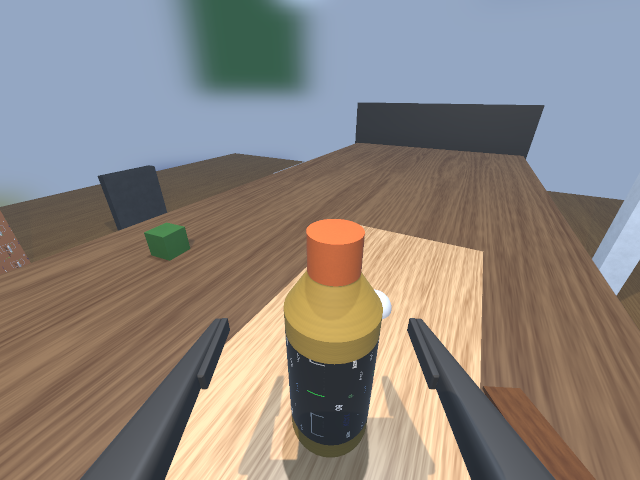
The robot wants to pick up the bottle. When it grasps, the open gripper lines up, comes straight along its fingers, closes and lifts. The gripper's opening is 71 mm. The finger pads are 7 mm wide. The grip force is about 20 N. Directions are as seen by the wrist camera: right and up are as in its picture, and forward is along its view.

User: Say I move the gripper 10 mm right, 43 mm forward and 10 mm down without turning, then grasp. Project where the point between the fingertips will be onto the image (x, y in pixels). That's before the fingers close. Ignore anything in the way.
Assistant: [337, 317]

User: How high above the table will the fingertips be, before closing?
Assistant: 98 mm

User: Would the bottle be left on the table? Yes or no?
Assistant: No
